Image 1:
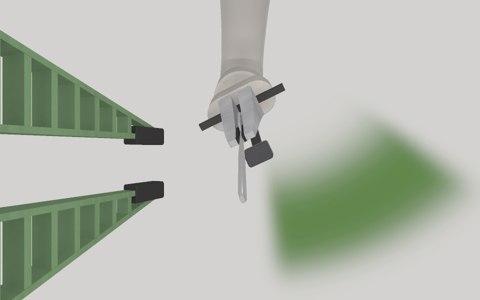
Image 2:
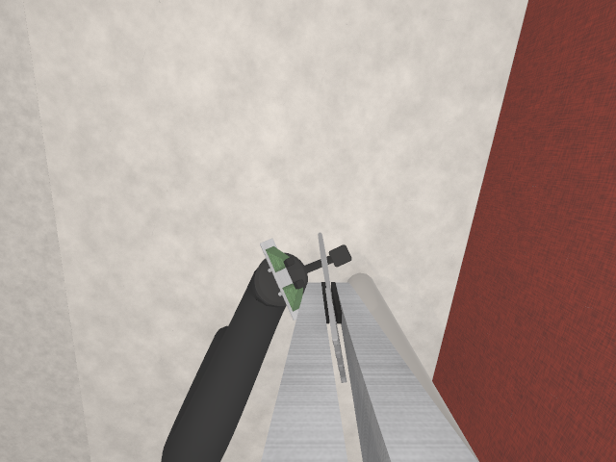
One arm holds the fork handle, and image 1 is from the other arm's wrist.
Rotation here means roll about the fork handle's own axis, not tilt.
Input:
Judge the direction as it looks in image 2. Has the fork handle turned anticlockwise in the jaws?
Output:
Yes

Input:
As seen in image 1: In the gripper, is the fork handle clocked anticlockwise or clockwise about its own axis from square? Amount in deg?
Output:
Clockwise, 12 deg

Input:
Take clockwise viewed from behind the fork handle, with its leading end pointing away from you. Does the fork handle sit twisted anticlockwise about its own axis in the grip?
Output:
Yes

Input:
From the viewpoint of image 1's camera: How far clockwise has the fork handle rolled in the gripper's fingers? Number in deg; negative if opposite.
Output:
12
